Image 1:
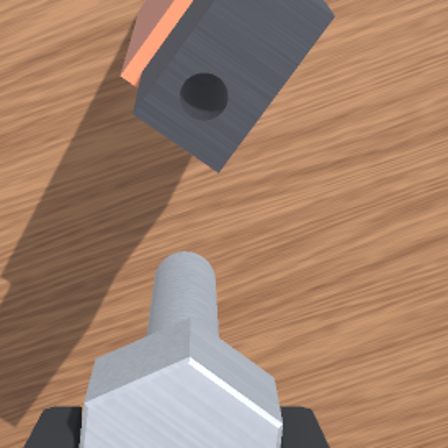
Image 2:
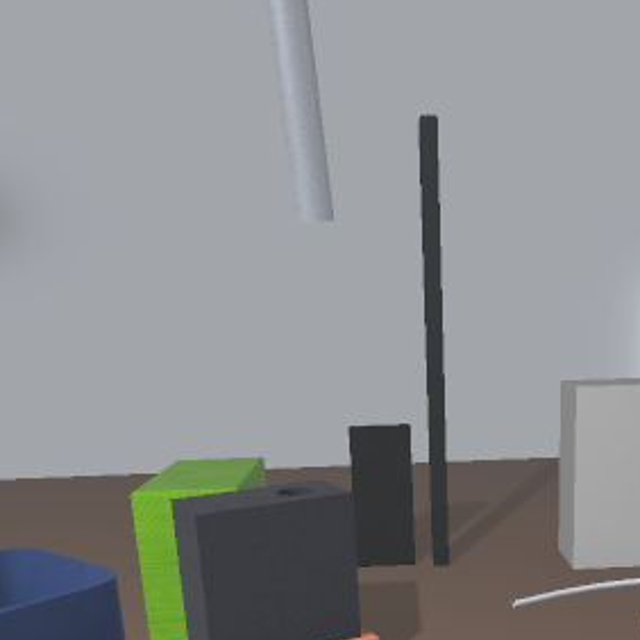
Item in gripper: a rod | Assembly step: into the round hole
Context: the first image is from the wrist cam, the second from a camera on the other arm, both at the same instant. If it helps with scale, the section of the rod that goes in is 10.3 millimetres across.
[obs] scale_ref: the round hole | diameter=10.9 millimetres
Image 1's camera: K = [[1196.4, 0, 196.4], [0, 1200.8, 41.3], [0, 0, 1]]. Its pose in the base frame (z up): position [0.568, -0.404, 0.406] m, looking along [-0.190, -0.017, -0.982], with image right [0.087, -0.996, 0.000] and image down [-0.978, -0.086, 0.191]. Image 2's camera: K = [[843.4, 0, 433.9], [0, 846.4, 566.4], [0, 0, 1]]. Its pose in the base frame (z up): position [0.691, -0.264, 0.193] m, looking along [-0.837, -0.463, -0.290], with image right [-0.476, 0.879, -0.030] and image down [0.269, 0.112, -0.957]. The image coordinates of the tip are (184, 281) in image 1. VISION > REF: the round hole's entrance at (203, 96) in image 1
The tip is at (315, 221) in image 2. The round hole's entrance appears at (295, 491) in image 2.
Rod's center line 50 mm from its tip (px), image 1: (180, 383)
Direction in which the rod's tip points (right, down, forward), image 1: [0.00, -0.06, 1.00]
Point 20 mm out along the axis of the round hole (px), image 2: (290, 420)
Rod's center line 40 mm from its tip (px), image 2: (293, 49)
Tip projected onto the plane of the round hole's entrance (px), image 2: (332, 482)
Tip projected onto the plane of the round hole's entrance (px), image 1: (188, 159)
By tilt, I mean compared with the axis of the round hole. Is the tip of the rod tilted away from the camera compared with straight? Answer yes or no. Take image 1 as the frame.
yes
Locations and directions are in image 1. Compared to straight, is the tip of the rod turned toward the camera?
No
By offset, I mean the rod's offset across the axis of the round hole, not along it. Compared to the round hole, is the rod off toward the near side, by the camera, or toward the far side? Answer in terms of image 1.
Toward the far side, 15 mm.
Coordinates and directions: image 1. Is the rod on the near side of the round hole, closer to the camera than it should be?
No
